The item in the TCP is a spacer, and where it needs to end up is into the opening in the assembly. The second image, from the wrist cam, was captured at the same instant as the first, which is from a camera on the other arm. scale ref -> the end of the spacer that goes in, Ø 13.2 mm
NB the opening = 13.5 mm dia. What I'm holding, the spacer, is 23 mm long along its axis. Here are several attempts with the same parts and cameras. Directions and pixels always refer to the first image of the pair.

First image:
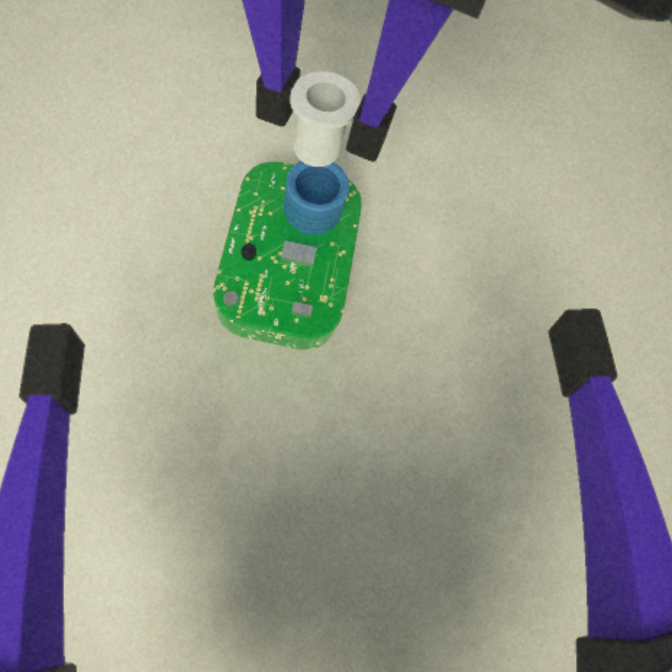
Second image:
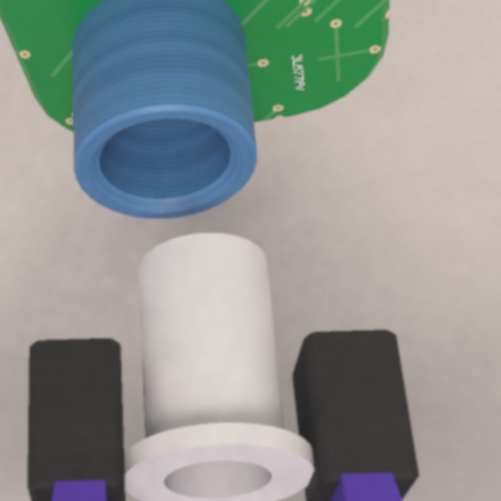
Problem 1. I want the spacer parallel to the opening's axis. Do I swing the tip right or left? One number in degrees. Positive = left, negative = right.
0

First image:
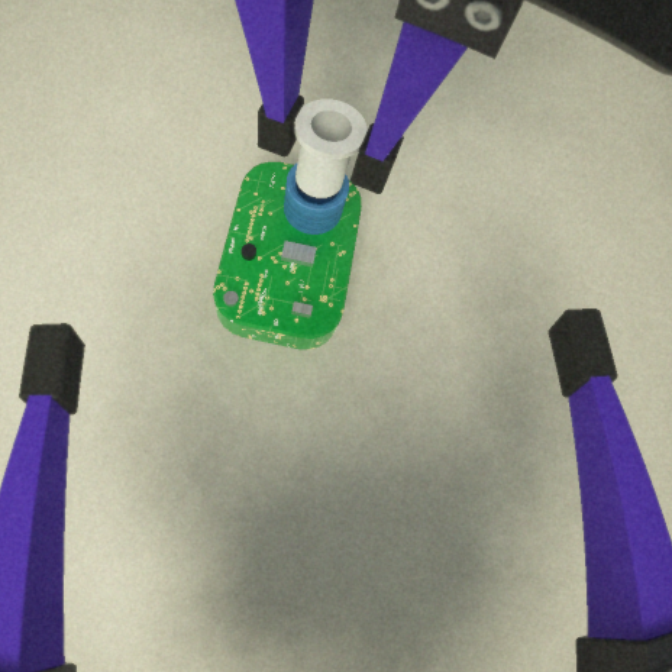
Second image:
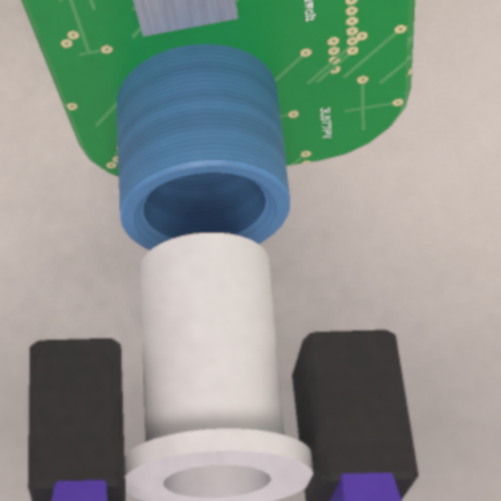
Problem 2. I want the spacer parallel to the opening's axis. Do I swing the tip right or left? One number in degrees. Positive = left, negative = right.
-1

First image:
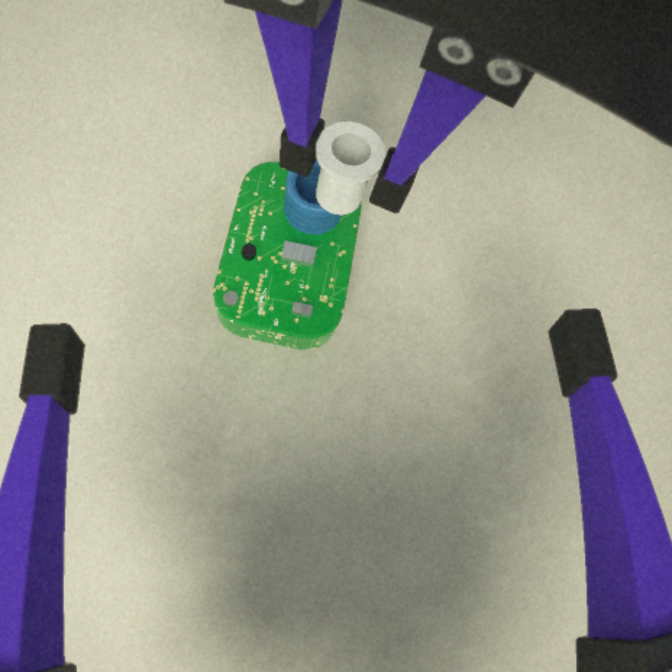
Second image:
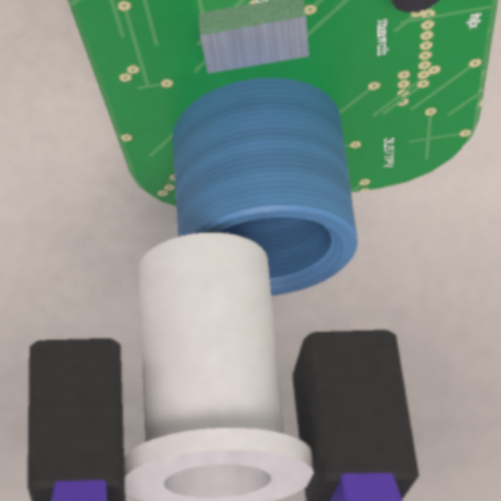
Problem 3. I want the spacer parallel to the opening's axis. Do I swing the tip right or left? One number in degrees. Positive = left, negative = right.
0

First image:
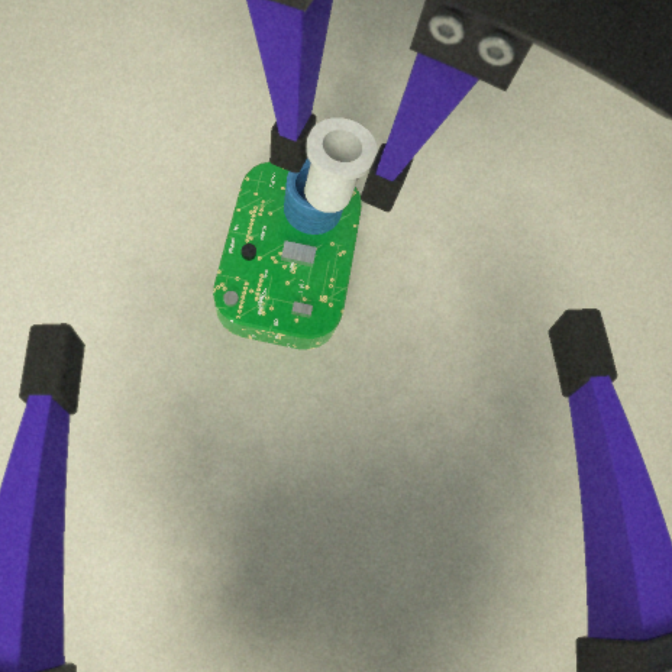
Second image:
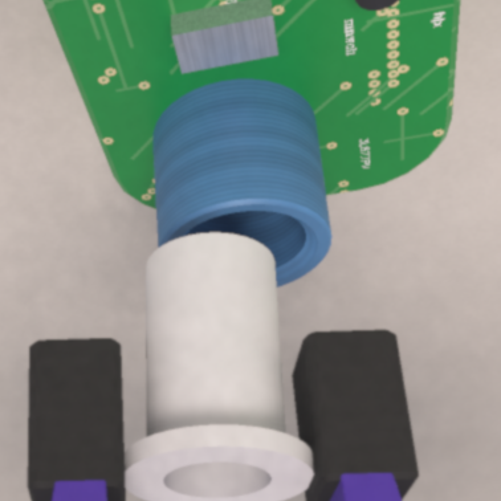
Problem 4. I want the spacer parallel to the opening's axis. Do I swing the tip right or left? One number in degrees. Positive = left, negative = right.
-2

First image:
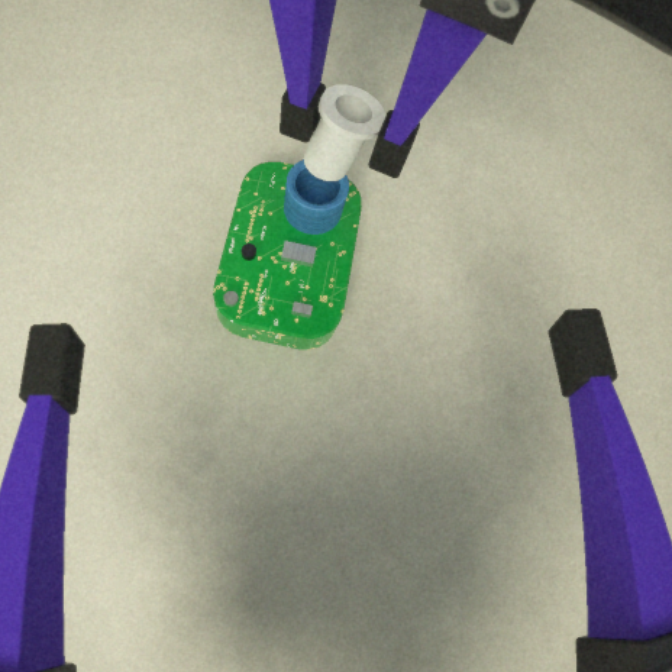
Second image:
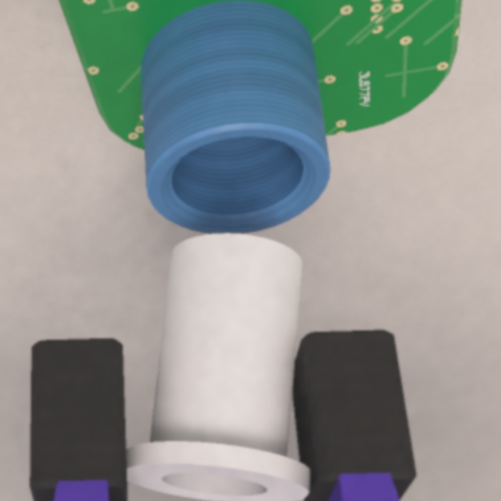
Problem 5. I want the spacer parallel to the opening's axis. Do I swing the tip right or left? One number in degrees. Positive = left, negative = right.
-10
